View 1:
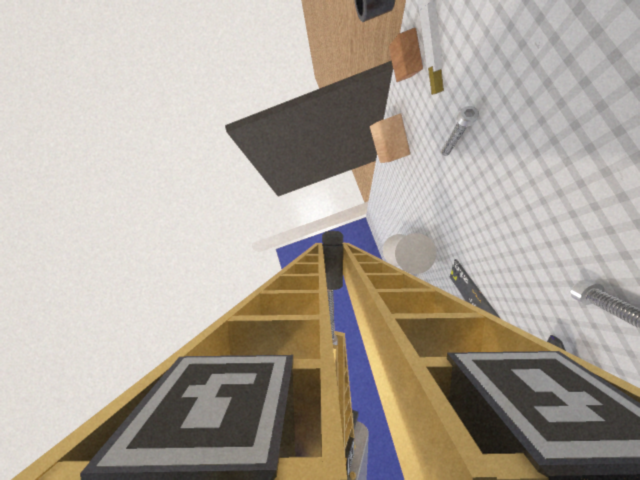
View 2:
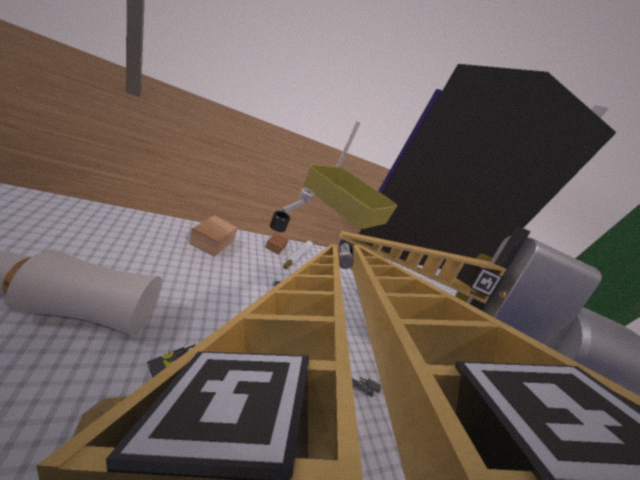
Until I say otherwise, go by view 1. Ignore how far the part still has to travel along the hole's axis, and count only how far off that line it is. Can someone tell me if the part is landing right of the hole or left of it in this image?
It's landing left of it.
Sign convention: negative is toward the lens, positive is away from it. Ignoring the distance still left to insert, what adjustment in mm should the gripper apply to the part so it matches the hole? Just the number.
-3
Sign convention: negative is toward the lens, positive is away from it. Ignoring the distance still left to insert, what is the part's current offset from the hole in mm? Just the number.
3
